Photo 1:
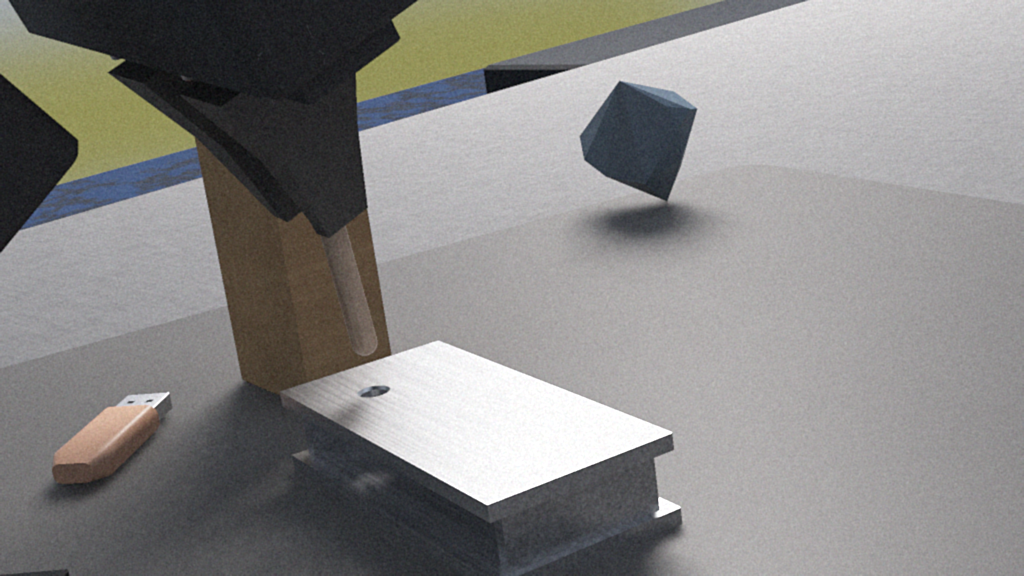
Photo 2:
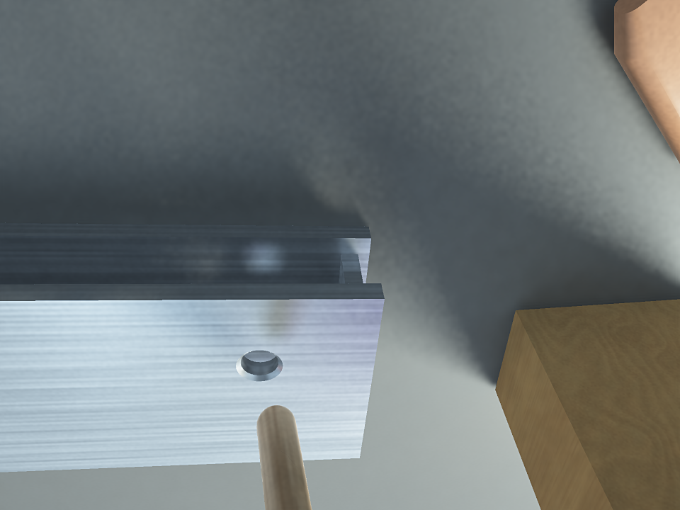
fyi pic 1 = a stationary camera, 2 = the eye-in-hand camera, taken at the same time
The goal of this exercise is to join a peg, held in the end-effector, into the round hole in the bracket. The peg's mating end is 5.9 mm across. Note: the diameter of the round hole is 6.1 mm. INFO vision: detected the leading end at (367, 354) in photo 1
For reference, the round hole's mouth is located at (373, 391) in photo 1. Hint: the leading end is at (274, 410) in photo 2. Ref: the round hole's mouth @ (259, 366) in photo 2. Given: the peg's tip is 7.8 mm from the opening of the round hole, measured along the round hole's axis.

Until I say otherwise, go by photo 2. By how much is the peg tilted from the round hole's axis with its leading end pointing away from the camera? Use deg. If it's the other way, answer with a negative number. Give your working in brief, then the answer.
If it were straight, the peg would be seen about 53° from end-on
It's seen about 50° from end-on
Its rear end leans 53 - 50 = 3° toward the camera, so its leading end points away from the camera
Answer: 3
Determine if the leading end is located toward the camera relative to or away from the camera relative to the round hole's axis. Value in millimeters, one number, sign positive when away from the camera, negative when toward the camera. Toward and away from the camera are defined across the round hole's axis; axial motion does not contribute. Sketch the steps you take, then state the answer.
Photo 2: leading end at (274, 410), round hole at (259, 366)
Photo 1: leading end at (367, 354), round hole at (373, 391)
Let g be the gap along the axis, d the offset away from photo 2's camera, and s the offset to the right in photo 2
s ≈ 2.5 mm
In photo 2 it looks 6.6 mm out along the axis: 0.75 g + 0.66 d - 0.01 s = 6.6
In photo 1 it looks 0.1 mm across the axis (right is positive): 0.92 d - 0.38 s = 0.1
Solving: g = 7.8 mm, d = 1.1 mm
Answer: 1.1
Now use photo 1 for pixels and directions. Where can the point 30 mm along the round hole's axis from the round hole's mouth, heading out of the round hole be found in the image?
(351, 262)
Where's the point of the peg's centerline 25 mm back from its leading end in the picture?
(337, 247)
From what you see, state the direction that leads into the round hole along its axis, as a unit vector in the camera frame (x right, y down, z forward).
[0.13, 0.95, 0.28]
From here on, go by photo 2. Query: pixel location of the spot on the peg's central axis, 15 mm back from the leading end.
(287, 499)
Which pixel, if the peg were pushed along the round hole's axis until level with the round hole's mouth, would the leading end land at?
(274, 370)
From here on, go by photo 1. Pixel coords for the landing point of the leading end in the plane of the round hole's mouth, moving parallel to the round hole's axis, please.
(373, 387)
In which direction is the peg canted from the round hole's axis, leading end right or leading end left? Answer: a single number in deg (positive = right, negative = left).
6
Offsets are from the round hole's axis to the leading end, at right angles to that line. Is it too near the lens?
No
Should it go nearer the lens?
Yes
